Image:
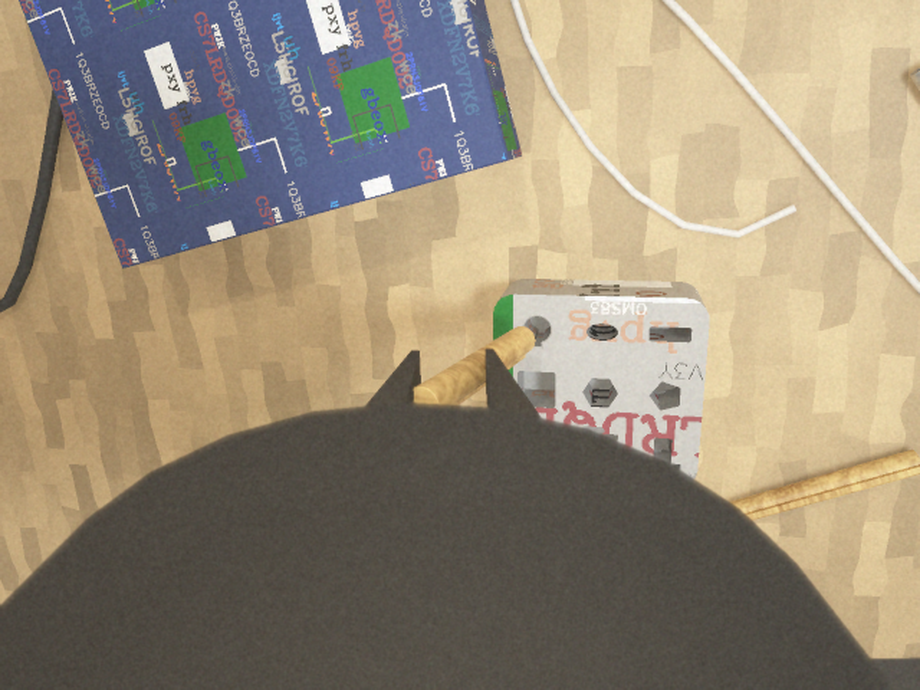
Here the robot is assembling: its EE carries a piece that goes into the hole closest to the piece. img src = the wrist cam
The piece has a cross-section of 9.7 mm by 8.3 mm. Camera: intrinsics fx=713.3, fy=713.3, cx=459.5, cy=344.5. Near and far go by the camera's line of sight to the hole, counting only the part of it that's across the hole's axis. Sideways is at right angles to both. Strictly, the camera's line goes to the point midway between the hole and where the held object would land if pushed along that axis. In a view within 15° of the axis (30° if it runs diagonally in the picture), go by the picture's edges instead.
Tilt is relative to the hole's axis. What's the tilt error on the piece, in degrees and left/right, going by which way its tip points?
13° right
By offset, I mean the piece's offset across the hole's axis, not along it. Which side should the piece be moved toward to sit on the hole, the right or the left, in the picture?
right
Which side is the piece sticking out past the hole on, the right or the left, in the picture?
left
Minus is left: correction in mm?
3 mm
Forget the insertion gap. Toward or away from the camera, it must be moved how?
Away from the camera
